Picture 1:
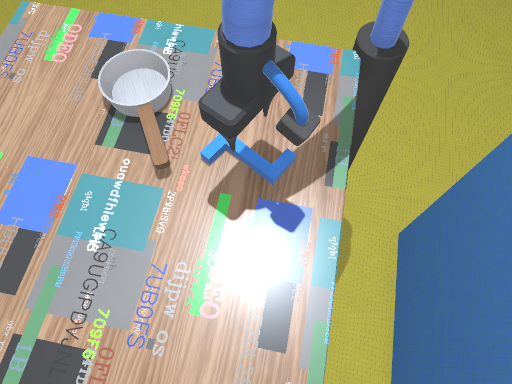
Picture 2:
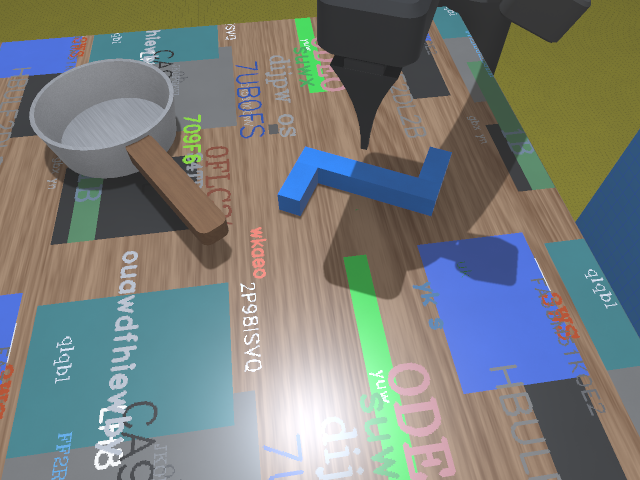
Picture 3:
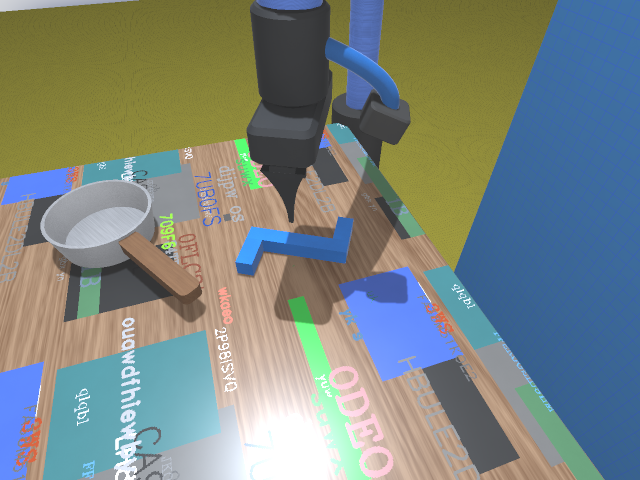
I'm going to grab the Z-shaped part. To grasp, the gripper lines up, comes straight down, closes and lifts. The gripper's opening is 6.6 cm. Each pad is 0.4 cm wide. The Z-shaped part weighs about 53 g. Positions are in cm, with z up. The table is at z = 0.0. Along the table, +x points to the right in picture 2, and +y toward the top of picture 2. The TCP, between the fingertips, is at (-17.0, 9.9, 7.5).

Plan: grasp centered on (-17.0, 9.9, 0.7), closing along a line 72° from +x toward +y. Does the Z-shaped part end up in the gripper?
Yes.
